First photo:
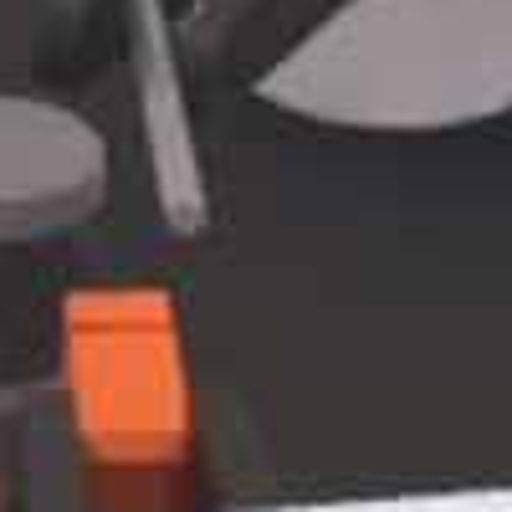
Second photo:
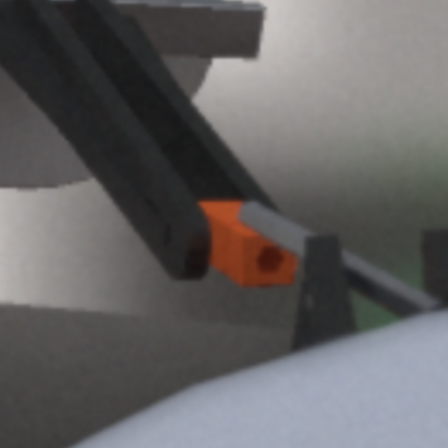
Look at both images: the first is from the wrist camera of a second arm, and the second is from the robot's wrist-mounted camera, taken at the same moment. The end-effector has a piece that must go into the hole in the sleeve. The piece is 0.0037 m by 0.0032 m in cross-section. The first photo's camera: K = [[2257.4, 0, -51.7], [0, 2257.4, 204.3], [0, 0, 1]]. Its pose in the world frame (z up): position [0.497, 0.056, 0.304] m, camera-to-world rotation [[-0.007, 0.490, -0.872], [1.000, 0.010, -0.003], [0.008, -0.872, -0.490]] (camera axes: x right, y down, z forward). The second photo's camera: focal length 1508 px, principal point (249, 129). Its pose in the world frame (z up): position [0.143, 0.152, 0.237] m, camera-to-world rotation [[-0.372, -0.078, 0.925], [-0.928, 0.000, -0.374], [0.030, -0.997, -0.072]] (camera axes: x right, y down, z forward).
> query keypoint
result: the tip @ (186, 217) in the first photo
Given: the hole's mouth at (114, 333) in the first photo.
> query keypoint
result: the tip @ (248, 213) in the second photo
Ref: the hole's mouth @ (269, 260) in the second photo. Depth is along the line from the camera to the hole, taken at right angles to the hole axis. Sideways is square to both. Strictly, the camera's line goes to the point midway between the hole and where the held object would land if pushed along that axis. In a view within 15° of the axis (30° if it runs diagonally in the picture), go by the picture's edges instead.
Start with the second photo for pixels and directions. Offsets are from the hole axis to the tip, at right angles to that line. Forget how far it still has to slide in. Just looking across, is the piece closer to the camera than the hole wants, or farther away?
closer

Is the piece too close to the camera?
Yes.

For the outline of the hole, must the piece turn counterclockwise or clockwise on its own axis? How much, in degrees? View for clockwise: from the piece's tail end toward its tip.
Can't tell exactly from this view: somewhere between 27° clockwise and 3° counterclockwise. I'd look again from closer, or from another side.
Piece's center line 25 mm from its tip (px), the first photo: (162, 104)
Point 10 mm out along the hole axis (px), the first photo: (108, 278)
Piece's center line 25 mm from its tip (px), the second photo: (324, 256)
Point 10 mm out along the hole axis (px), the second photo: (297, 277)
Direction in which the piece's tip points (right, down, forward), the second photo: [-0.37, -0.16, 0.92]
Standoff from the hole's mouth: 5.5 mm
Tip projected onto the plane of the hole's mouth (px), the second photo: (234, 205)
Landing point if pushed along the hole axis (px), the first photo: (192, 245)
